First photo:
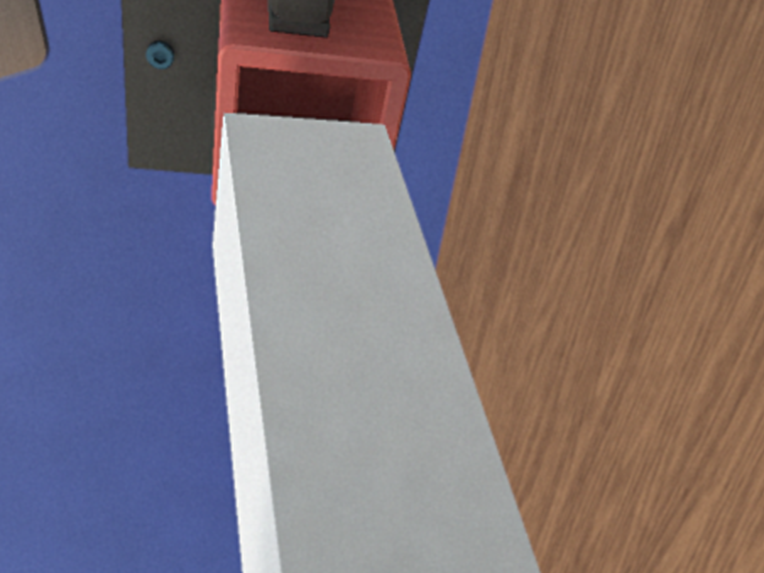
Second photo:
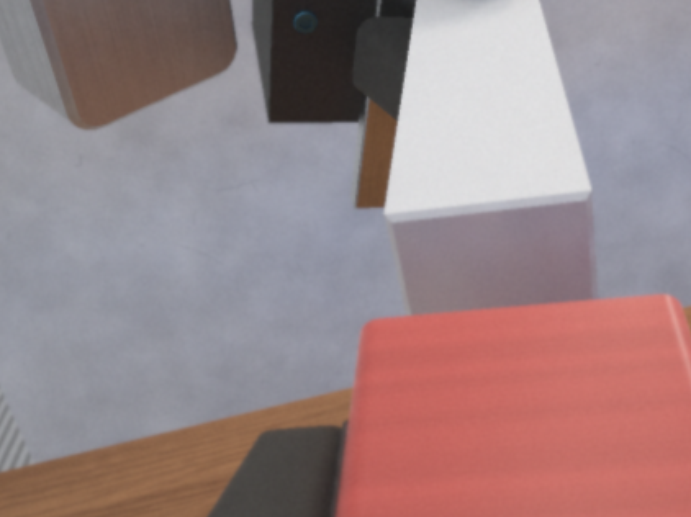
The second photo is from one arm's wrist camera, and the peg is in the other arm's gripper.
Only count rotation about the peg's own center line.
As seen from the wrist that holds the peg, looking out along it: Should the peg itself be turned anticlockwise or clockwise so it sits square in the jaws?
anticlockwise
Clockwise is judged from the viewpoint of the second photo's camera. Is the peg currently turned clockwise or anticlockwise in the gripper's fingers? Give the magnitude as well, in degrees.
anticlockwise, 17°
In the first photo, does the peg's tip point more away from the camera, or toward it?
away
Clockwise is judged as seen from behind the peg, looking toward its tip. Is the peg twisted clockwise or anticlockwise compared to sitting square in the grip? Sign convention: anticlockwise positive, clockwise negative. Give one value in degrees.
-17
